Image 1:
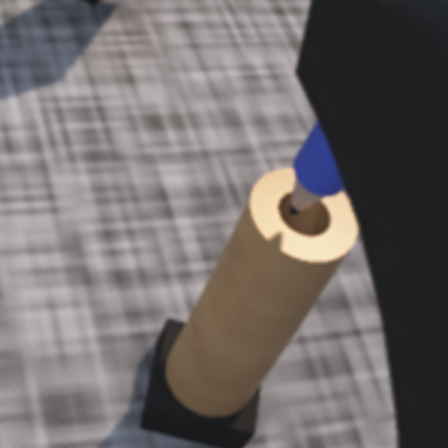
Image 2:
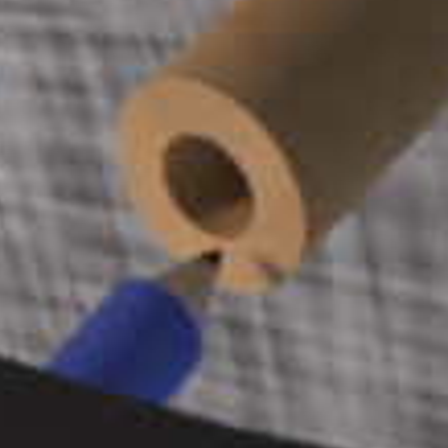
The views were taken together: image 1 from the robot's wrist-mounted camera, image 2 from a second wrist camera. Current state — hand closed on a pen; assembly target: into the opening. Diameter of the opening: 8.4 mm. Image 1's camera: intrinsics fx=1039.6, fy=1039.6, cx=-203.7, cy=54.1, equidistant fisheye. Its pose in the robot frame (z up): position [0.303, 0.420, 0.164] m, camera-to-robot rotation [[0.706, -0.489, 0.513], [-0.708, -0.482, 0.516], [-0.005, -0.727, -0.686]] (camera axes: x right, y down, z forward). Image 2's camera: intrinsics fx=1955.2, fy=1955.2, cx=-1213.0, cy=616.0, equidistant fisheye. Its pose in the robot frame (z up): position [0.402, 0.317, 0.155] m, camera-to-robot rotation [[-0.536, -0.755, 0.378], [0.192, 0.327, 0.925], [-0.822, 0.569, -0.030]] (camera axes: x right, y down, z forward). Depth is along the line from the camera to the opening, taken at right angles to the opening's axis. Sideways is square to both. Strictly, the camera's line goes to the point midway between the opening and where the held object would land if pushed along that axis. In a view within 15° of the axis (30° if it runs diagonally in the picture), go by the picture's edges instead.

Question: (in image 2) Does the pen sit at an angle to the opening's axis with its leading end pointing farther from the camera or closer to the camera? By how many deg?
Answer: farther, 5°
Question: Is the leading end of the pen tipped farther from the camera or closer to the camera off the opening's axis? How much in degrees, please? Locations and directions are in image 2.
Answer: farther, 5°
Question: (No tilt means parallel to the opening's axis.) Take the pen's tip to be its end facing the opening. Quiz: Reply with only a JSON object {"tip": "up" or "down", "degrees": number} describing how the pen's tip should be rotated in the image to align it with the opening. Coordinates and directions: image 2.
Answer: {"tip": "down", "degrees": 4}
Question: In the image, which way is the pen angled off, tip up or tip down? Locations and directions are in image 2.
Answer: Tip up
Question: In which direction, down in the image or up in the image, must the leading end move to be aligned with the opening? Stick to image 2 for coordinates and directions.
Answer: up
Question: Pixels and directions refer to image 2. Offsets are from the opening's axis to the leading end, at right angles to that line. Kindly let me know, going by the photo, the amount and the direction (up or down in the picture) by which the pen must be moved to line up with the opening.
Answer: Up, 4 mm
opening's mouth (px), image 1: [304, 213]
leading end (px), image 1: [292, 213]
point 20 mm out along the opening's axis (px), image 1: [355, 117]
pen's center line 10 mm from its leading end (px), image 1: [319, 172]
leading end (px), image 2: [218, 252]
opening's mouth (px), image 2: [207, 187]
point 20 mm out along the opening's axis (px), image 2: [50, 333]
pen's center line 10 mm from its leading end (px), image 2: [154, 328]
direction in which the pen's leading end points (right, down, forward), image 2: [0.79, -0.60, 0.13]
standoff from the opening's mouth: 0.2 cm
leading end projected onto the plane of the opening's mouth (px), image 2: [236, 235]
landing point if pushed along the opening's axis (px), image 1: [286, 224]
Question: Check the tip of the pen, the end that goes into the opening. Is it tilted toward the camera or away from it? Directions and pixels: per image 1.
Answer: Away from it
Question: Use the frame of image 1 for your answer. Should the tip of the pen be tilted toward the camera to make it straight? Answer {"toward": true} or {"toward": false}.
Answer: {"toward": true}
